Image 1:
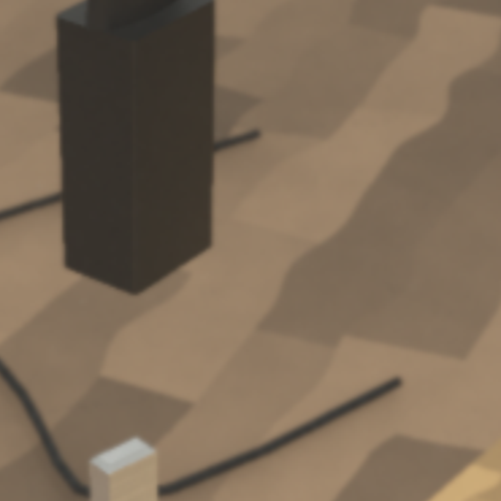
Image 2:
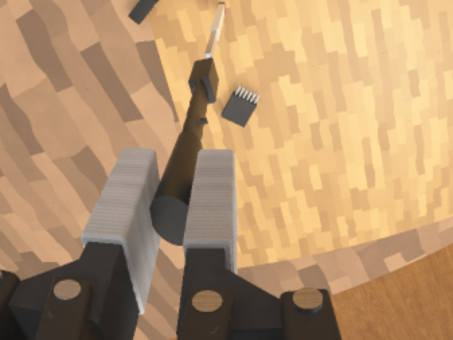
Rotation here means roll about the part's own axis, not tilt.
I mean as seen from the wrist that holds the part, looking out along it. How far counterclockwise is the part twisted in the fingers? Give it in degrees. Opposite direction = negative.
12
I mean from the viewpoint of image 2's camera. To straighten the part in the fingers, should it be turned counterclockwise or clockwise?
clockwise
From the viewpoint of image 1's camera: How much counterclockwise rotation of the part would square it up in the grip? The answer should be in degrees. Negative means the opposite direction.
-12
